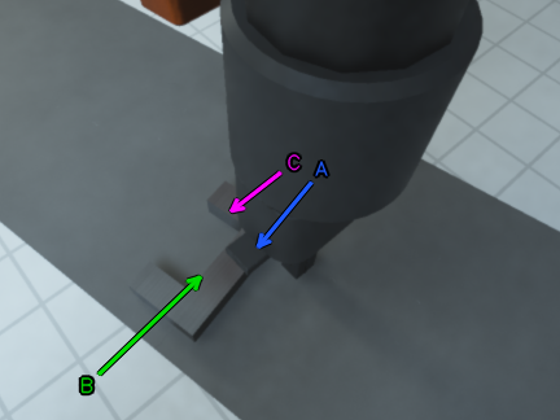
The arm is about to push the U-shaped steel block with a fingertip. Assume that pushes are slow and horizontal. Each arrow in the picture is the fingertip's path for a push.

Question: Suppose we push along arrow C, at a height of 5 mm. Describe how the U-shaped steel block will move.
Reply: It slides, and turns counterclockwise by about 5° (seen from above).

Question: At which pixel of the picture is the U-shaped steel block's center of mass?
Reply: [217, 261]

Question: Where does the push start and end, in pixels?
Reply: From [279, 173] to [232, 210]
